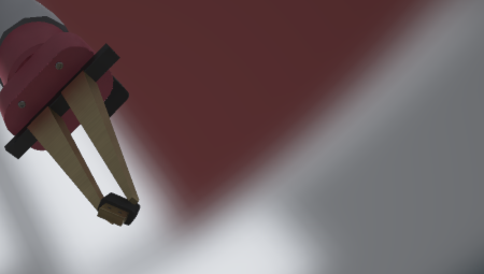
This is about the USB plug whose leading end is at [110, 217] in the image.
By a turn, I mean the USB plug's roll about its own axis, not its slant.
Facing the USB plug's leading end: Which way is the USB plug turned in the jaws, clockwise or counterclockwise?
Counterclockwise
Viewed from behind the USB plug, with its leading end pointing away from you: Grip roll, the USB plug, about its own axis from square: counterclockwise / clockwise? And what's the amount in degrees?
Clockwise, 25°
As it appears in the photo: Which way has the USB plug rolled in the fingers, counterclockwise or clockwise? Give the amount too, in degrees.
Counterclockwise, 25°
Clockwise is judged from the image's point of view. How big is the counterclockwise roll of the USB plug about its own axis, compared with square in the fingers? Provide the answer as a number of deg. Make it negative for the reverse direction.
25
